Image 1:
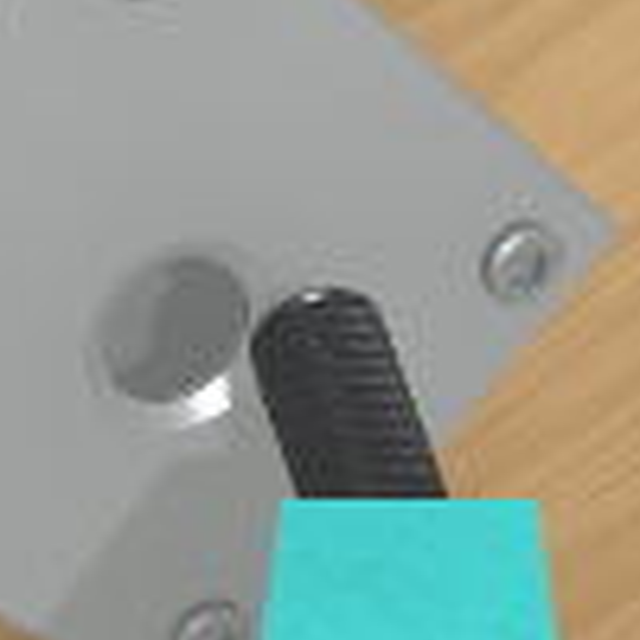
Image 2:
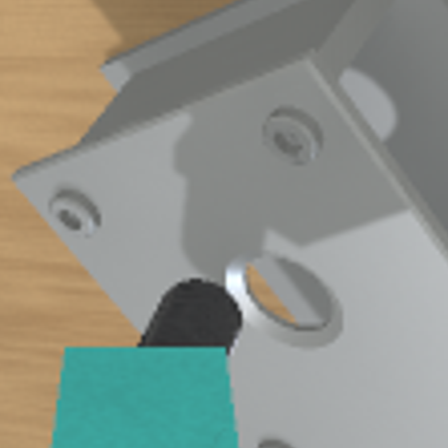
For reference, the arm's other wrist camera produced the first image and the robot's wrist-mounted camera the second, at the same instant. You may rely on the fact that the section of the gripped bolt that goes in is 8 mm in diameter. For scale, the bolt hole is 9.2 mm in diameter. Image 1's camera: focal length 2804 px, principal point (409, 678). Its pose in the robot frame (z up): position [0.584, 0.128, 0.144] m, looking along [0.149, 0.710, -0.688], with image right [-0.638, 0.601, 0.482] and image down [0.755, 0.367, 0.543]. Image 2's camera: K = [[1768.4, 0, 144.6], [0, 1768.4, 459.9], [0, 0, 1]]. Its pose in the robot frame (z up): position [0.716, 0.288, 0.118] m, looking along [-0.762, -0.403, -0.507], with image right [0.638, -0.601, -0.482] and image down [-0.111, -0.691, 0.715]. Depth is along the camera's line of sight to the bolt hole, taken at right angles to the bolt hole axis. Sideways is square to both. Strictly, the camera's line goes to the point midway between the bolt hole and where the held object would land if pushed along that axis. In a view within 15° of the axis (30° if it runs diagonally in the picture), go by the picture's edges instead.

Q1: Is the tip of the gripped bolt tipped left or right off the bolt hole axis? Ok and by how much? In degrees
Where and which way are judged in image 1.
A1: Right, 19 deg

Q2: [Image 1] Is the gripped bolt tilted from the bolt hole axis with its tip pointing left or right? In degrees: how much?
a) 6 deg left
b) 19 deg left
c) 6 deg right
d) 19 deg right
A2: d

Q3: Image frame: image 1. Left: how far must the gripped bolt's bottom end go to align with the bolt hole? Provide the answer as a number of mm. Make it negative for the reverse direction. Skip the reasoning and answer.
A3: 5

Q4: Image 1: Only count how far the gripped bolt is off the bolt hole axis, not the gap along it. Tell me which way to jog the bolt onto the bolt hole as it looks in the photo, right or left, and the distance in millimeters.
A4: Left, 5 millimeters

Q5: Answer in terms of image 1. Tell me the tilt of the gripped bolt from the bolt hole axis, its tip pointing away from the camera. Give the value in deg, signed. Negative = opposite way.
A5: -7

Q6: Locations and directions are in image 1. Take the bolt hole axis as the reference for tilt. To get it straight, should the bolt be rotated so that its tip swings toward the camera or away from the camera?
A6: Away from the camera
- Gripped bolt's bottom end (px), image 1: (314, 334)
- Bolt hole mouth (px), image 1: (182, 337)
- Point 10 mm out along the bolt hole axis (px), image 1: (261, 422)
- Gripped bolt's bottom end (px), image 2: (202, 314)
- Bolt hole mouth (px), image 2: (283, 300)
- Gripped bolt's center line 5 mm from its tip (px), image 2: (188, 343)
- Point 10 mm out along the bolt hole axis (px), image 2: (234, 375)
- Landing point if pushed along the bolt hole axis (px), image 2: (224, 281)
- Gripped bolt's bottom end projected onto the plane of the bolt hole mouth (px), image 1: (278, 298)

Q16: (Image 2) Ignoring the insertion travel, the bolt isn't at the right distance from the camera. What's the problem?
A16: It's too far from the camera.

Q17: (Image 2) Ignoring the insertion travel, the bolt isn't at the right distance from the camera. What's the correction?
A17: Bring it closer to the camera.
